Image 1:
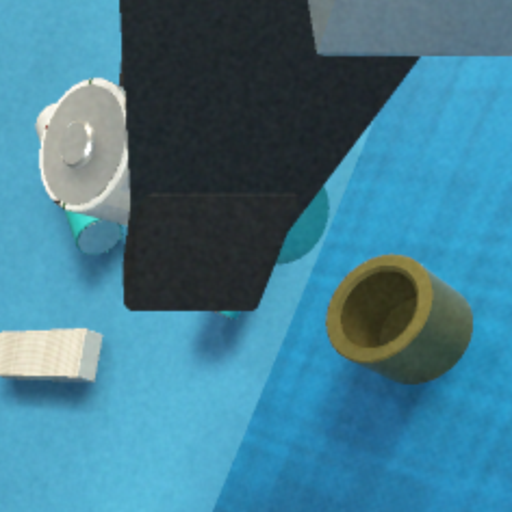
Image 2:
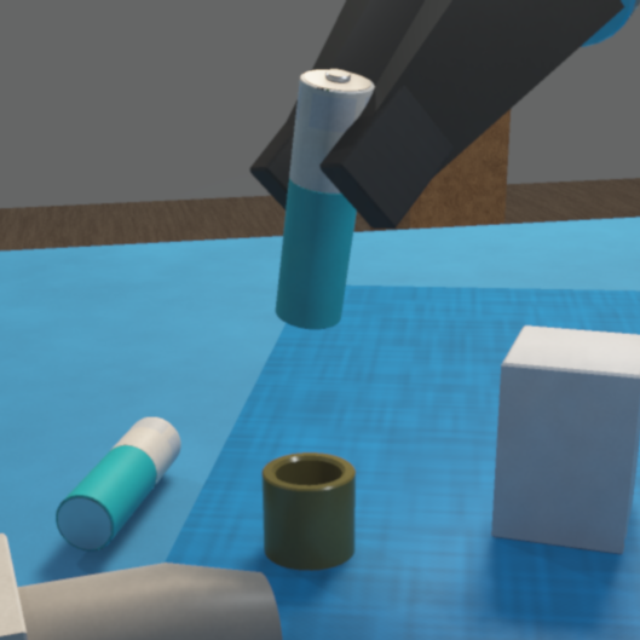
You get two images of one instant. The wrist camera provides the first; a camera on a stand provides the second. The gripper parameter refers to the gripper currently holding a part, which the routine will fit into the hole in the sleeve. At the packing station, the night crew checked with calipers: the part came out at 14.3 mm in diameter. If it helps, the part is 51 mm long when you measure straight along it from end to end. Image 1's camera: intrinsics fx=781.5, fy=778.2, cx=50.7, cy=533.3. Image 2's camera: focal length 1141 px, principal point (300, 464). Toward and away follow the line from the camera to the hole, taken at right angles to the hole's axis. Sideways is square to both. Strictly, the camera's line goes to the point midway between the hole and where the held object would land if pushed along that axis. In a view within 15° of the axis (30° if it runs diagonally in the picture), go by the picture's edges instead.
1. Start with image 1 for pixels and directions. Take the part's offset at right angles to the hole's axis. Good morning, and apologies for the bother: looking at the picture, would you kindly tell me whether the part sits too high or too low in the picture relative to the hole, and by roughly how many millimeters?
Too high, by 4.7 mm
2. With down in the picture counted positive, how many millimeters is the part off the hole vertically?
-4.7 mm
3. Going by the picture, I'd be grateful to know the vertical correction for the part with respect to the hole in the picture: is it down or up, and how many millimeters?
Down, 4.7 mm
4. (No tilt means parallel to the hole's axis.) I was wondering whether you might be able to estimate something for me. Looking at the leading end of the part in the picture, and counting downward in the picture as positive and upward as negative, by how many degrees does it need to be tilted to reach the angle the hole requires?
+7°
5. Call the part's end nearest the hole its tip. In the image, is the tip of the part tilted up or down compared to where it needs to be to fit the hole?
up
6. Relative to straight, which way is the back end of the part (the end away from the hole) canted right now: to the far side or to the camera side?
Camera side
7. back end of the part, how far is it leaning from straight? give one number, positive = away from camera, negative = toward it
-11°
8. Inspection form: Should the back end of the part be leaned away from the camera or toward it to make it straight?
The back end should be leaned 11° away from the camera.
